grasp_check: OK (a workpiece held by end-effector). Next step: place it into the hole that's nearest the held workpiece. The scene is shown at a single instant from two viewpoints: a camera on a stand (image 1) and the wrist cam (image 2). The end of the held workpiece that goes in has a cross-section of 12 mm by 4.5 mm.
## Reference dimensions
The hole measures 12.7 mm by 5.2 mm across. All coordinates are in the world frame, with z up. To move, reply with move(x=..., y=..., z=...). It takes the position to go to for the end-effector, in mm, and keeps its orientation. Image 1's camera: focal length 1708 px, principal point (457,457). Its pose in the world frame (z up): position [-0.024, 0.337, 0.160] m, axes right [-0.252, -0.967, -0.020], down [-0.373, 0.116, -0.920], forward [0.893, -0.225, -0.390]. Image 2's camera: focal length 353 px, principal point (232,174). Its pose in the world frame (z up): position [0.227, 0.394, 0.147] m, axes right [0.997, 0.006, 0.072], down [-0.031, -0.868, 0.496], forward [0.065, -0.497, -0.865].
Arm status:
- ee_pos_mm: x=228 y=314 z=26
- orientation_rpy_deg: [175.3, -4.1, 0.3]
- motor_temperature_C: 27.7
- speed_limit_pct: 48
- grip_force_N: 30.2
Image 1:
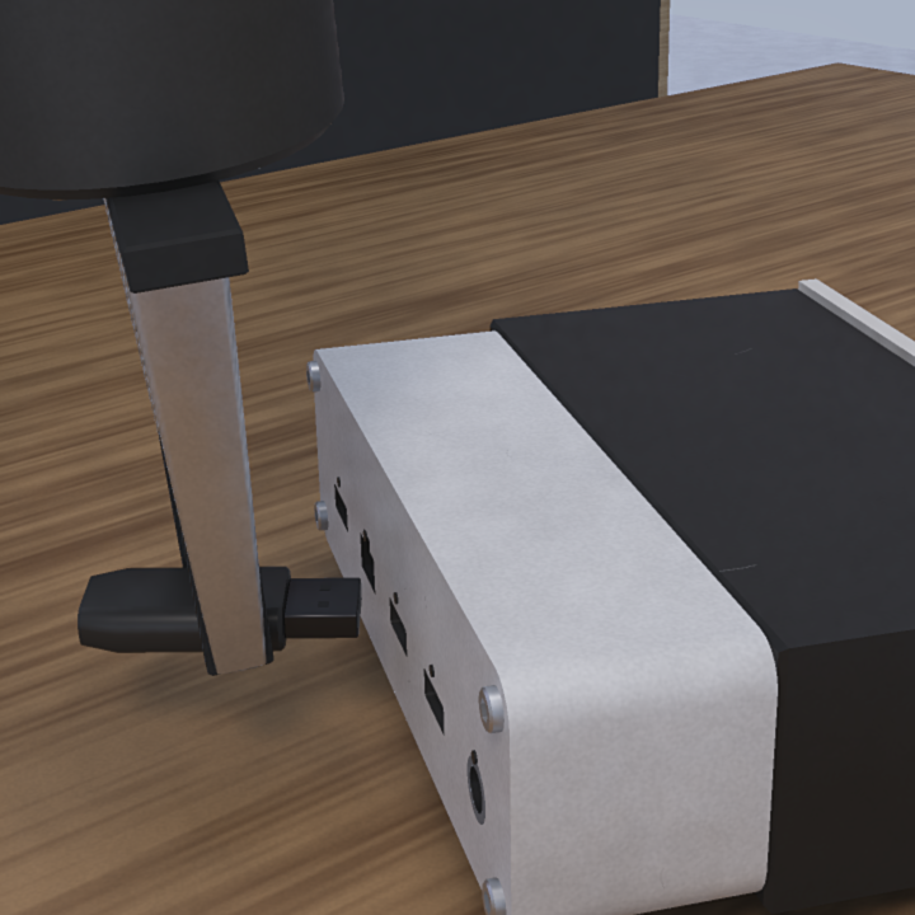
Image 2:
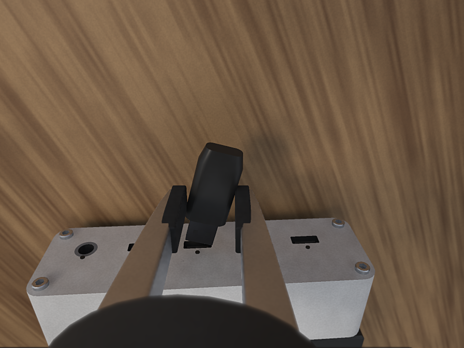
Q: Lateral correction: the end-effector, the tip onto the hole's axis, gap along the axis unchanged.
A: move(x=227, y=314, z=22)
